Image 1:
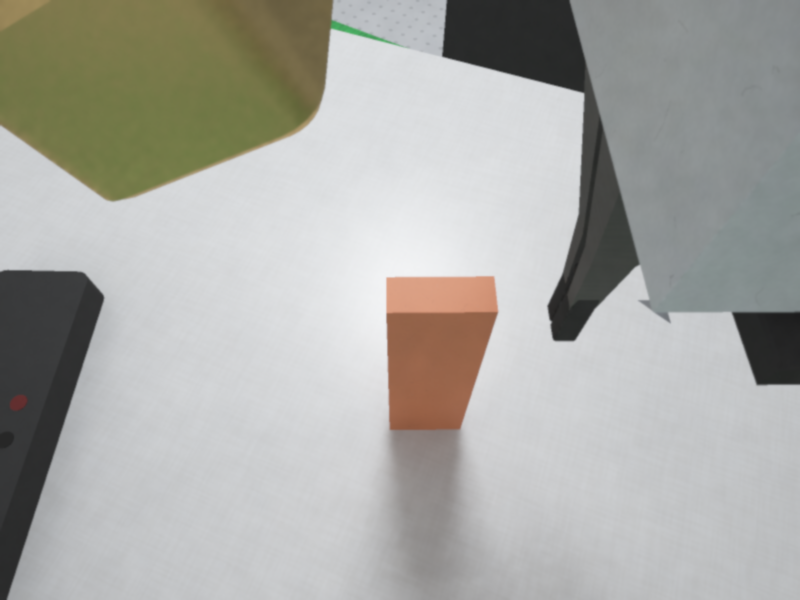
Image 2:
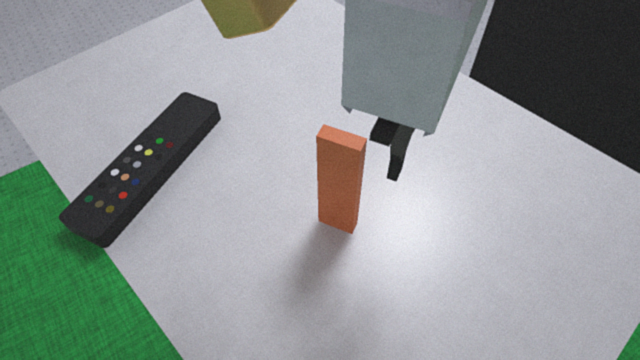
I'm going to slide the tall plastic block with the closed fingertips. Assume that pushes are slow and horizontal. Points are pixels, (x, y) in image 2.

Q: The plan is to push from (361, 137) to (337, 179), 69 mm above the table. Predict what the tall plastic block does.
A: It starts to tip over.
